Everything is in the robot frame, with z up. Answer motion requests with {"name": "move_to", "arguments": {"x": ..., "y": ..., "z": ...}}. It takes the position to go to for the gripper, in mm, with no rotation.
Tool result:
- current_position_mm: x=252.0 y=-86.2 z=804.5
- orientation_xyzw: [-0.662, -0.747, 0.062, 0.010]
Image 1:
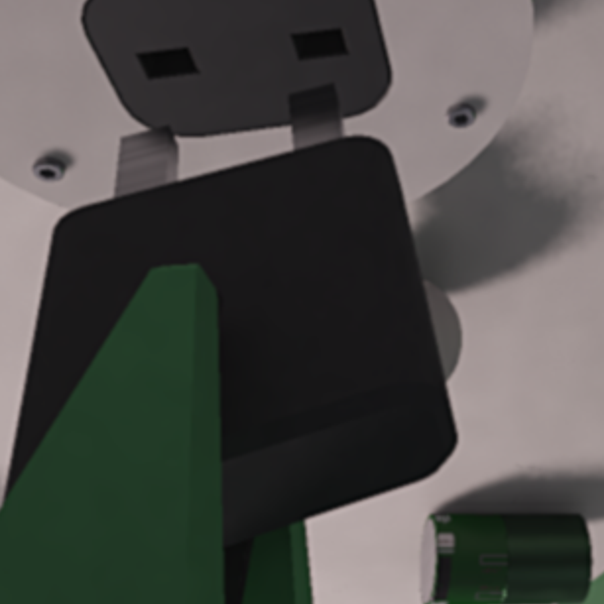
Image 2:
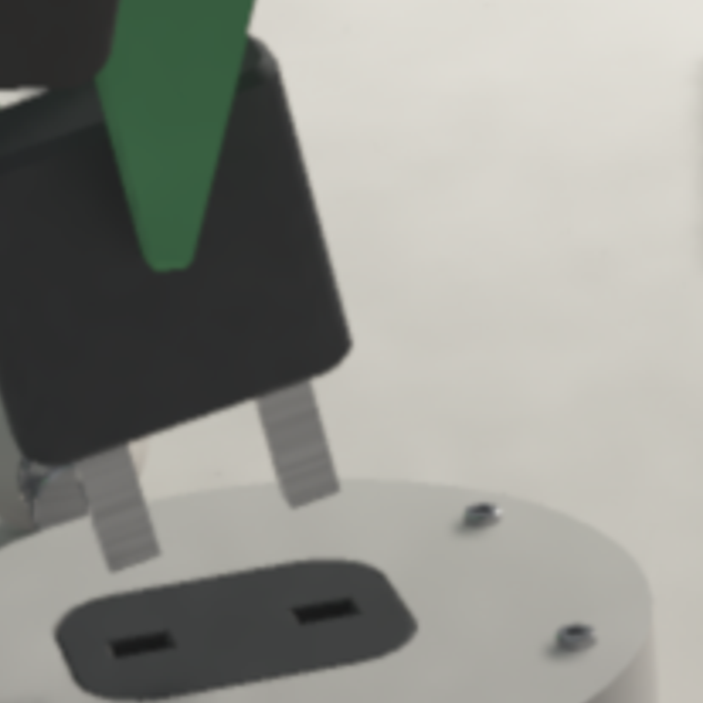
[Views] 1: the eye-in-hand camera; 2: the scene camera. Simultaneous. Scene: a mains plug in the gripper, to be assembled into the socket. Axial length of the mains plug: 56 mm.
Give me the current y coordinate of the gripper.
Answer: -86.2 mm
